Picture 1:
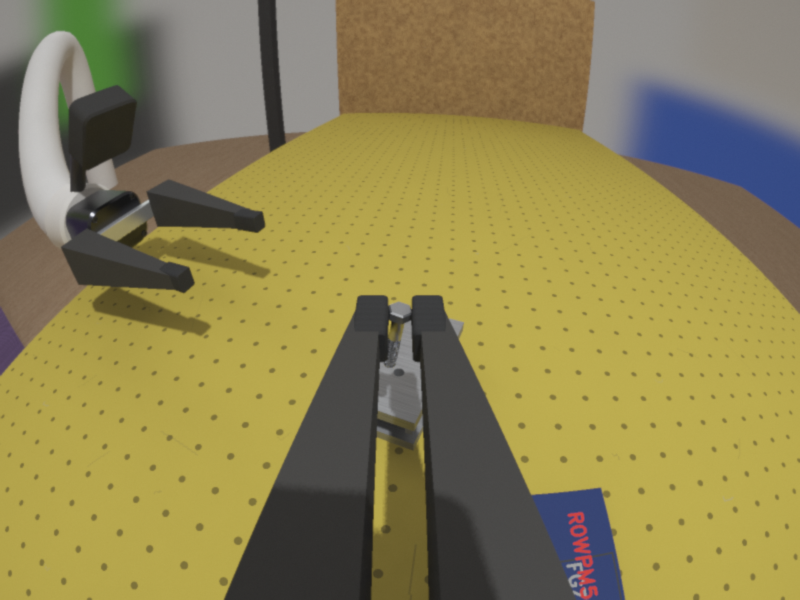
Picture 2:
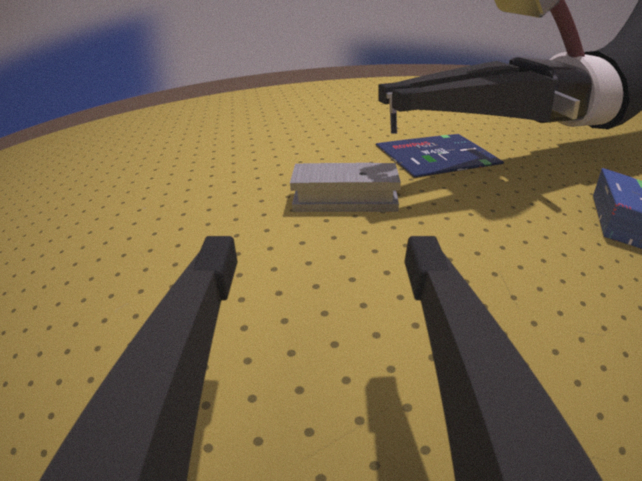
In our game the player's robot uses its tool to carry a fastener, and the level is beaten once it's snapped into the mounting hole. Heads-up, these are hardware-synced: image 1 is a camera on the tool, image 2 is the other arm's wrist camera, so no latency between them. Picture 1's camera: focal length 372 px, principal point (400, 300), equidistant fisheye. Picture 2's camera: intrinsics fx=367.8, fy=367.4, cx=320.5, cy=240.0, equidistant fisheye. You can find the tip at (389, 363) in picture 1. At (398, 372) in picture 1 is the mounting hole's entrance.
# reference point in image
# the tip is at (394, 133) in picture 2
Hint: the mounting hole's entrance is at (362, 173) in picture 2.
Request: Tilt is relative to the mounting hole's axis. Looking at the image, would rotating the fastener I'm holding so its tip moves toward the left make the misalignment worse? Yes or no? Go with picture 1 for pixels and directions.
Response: Yes

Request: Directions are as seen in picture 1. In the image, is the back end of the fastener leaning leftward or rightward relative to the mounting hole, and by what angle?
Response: Rightward, 9°

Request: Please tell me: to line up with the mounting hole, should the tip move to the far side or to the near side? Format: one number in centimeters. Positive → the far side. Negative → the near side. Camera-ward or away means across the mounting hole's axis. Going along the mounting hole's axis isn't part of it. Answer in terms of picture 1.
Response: 1.72

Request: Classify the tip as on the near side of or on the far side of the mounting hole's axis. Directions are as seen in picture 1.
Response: near side
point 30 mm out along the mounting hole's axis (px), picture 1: (398, 311)
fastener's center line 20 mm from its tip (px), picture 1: (399, 314)
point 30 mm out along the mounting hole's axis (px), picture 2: (363, 122)
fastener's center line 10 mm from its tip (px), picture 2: (393, 115)
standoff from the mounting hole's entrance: 2.26 cm
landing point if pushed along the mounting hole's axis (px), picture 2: (392, 170)
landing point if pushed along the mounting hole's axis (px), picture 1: (390, 407)

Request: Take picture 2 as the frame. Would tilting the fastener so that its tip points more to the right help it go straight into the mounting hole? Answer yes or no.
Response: no

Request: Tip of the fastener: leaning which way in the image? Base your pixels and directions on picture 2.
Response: Right
